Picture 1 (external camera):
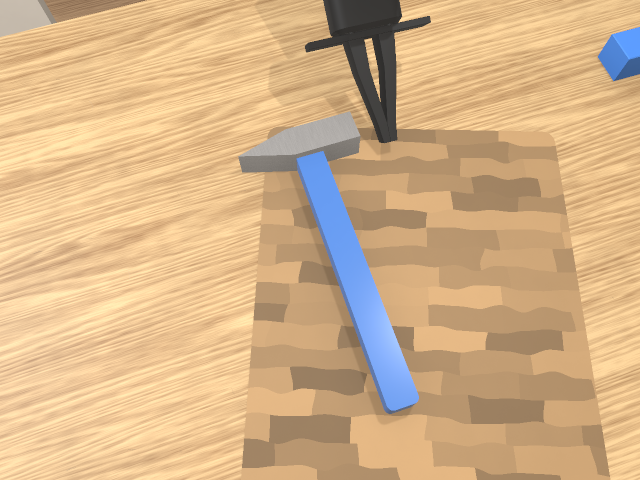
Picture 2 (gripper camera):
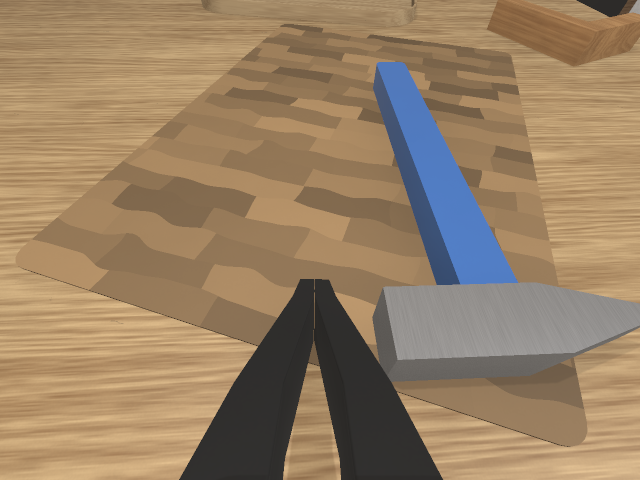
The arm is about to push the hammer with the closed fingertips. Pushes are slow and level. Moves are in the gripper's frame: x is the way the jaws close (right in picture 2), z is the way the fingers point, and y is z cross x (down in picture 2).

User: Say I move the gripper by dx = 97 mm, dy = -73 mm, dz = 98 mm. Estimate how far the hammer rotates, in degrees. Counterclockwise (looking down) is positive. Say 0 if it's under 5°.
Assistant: -32

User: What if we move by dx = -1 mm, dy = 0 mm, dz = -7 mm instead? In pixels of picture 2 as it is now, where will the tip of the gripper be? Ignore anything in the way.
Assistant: [311, 307]

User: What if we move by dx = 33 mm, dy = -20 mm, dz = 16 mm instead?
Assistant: [385, 246]

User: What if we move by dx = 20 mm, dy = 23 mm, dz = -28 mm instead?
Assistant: [369, 393]
